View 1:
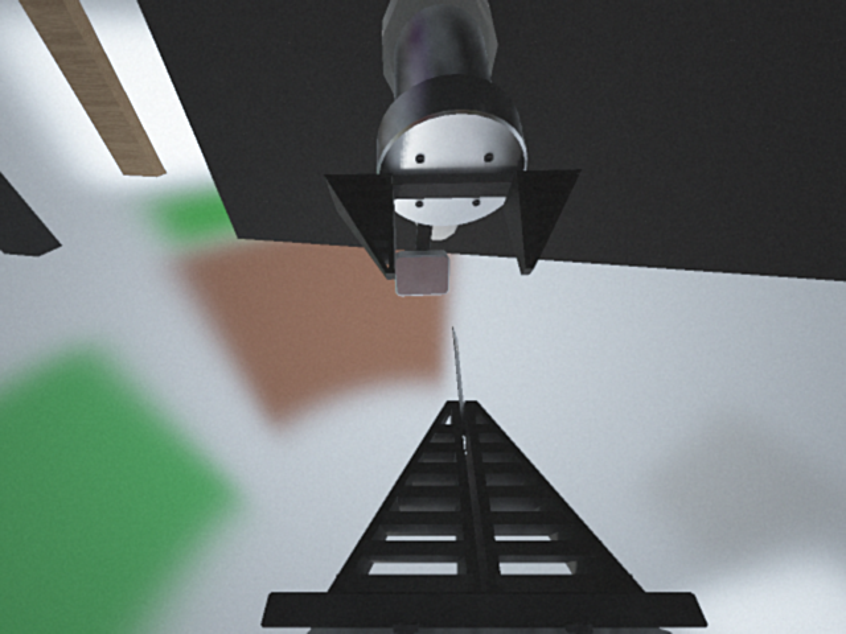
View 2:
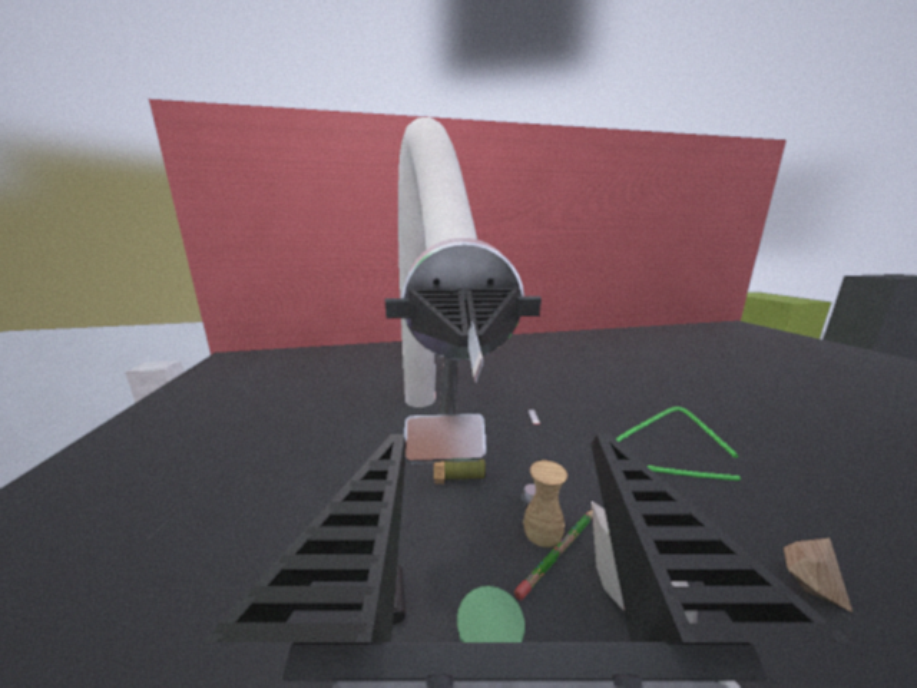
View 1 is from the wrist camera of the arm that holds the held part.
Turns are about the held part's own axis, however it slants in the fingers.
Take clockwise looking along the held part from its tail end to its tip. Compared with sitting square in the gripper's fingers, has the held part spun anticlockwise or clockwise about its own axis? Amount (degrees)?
17° anticlockwise

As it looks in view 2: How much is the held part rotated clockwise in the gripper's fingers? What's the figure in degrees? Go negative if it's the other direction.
17

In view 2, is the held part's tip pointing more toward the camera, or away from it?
toward

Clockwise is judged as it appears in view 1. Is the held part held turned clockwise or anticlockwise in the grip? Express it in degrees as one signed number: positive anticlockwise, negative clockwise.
17
